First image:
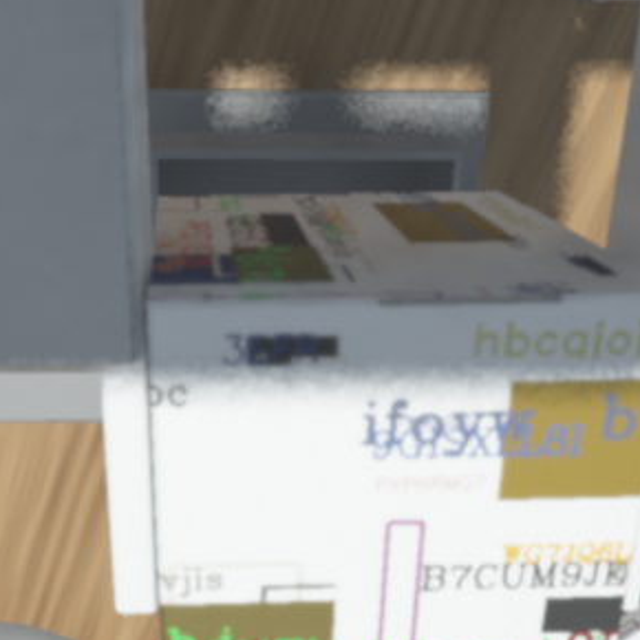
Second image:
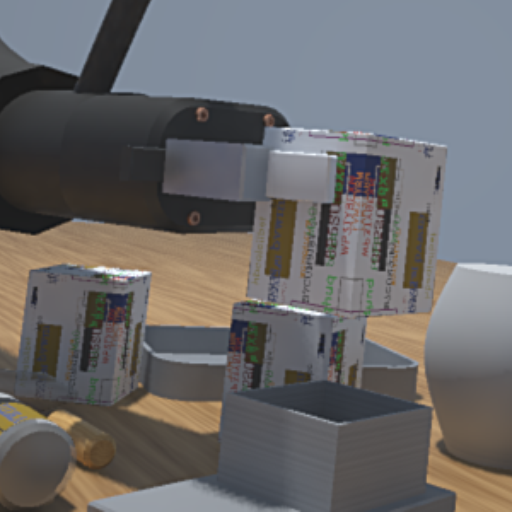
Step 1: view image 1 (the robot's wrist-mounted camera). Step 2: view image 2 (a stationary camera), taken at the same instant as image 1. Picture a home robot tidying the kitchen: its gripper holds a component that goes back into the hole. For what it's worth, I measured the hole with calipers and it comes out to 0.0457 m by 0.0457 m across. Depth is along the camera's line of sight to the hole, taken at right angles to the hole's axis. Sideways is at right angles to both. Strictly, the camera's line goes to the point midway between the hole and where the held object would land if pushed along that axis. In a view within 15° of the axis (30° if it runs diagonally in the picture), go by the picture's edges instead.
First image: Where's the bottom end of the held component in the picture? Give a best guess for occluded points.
(324, 361)

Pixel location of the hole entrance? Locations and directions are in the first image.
(300, 309)

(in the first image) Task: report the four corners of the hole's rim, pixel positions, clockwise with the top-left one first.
(157, 159), (455, 159), (426, 440), (162, 442)

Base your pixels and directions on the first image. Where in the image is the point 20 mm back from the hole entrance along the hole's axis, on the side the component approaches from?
(314, 342)

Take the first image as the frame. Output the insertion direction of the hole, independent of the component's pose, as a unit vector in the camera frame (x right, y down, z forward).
[-0.04, -0.47, 0.88]

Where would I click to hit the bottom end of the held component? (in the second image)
(340, 305)

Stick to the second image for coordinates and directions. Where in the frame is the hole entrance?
(331, 400)

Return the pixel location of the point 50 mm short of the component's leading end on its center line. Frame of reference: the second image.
(355, 155)

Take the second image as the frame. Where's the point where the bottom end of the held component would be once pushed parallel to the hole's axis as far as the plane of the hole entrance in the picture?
(330, 399)

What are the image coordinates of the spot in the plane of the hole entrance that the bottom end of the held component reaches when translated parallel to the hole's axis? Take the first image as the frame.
(301, 306)

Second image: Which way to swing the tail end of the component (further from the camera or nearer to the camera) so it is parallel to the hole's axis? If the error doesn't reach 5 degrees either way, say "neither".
neither

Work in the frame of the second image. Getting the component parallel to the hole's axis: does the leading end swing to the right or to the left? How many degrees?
0 degrees

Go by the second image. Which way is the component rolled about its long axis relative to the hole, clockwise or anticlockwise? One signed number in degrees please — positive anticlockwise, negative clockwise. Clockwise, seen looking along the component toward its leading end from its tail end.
1

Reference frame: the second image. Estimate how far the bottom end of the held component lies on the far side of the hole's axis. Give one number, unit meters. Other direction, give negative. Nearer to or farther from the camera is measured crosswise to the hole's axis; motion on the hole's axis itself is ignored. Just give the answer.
0.000
